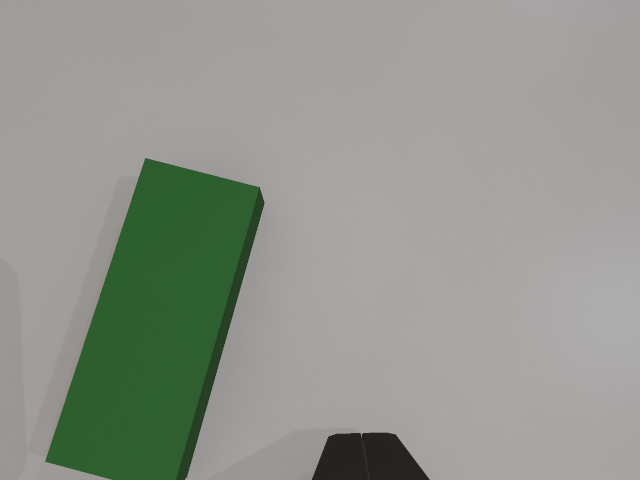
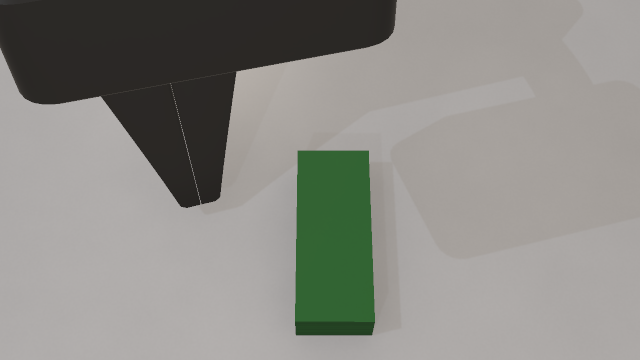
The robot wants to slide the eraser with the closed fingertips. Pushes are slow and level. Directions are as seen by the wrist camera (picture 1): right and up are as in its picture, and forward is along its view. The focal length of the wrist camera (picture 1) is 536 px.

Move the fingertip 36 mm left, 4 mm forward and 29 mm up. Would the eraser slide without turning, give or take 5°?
No.
